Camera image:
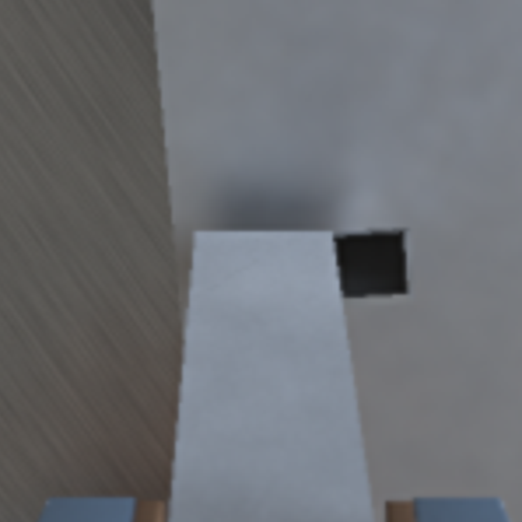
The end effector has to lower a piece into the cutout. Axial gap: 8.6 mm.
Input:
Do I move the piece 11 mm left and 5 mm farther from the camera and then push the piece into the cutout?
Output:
Not yet. That move goes the wrong way. Turn the piece 4 degrees counterclockwise, as seen from its back end. Shift the piece 11 mm right and 5 mm farther from the camera. Then push it straight in.
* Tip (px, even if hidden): [263, 262]
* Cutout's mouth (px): [340, 269]
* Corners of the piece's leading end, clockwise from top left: [200, 234], [327, 233], [326, 288], [200, 290]
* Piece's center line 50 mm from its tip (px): [267, 416]
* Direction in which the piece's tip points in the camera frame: [-0.03, -0.21, 0.98]
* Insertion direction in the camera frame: [0.00, -0.24, 0.97]
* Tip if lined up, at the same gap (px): [341, 293]
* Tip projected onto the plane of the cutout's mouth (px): [265, 239]
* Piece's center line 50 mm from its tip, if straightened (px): [254, 429]
